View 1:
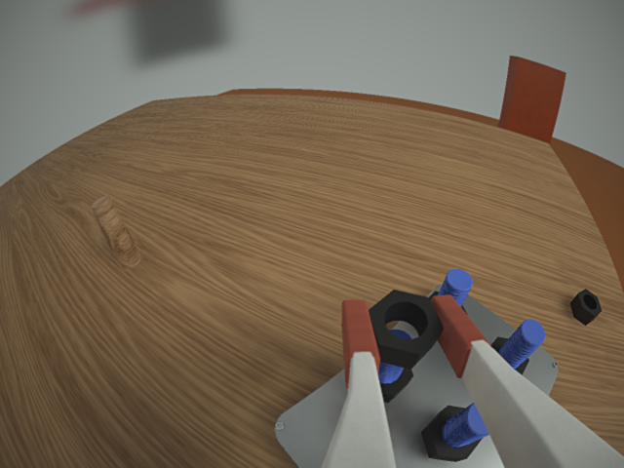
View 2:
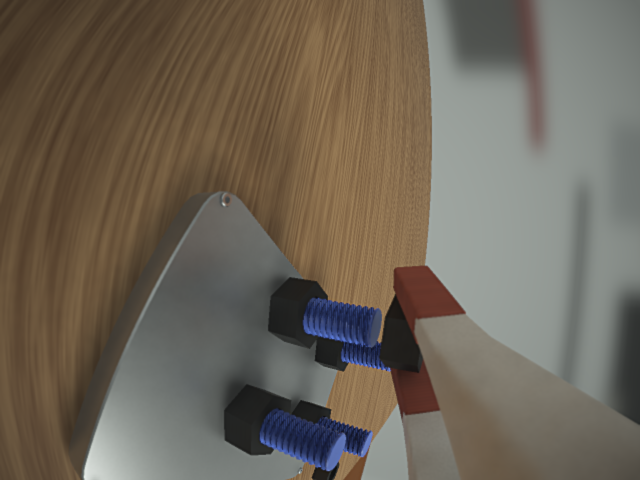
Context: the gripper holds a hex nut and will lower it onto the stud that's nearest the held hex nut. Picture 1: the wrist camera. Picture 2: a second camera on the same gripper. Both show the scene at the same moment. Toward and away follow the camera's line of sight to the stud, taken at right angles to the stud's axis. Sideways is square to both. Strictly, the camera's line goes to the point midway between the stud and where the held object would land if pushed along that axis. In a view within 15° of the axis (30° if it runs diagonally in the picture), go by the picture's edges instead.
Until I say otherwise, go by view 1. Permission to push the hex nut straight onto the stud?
Yes. It's lined up and straight, so slide it straight on.
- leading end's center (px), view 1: [399, 337]
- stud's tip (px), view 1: [396, 343]
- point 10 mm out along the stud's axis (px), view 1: [401, 331]
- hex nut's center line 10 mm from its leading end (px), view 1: [404, 324]
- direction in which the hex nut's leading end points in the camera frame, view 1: [0.05, 0.77, 0.64]
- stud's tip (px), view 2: [376, 328]
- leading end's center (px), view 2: [390, 330]
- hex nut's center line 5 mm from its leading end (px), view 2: [403, 332]
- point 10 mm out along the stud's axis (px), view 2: [401, 332]
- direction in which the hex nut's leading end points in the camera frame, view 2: [-0.88, -0.07, 0.46]
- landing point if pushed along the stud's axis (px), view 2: [376, 328]
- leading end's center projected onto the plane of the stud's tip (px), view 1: [396, 344]
